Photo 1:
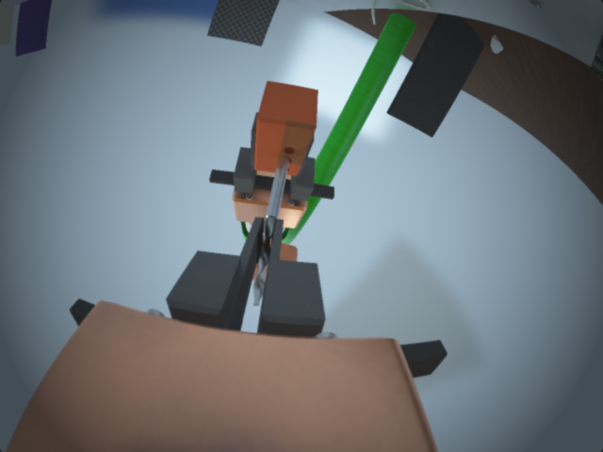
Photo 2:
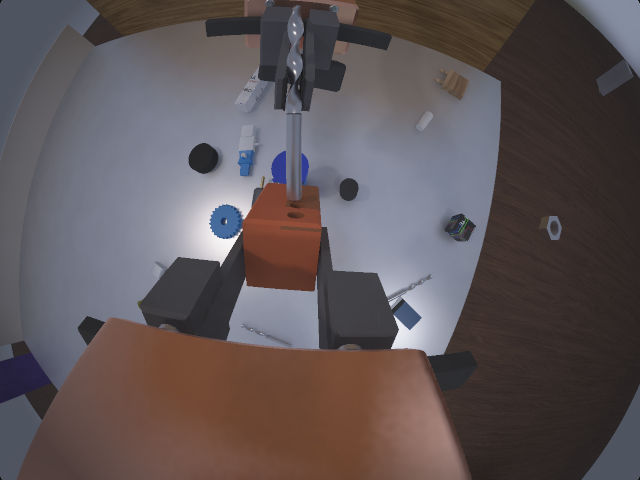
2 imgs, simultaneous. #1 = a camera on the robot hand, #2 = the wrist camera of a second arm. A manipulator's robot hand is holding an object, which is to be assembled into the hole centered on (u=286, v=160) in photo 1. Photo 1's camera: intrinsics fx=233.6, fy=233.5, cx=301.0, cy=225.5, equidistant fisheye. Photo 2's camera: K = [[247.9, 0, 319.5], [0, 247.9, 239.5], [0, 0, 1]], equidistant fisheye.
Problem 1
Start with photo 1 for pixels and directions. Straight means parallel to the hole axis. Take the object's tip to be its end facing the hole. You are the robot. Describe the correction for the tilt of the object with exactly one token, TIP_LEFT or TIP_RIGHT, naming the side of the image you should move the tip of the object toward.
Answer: TIP_LEFT

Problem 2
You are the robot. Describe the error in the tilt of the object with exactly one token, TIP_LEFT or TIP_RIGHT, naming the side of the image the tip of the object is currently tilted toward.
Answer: TIP_RIGHT

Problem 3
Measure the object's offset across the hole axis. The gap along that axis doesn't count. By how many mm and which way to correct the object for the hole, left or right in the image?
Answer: 1.4 mm right

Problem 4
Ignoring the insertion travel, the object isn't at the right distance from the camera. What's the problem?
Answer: It's too close to the camera.

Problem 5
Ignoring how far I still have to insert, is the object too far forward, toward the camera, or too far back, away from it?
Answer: It's too far forward.

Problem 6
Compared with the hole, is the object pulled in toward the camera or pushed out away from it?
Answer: Pulled in
